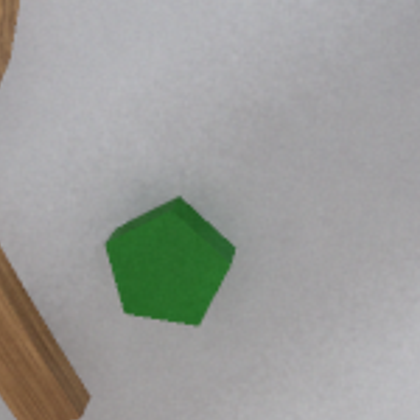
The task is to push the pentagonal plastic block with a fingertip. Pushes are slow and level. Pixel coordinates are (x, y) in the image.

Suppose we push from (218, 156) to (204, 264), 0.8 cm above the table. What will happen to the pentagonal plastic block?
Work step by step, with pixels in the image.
In the image, it goes mostly down.
The center of mass is at (169, 264).
The push's line passes right of the center of mass.
Pushing down, right of the center of mass, turns it clockwise.
Answer: It slides, and turns clockwise by about 20° (seen from above).
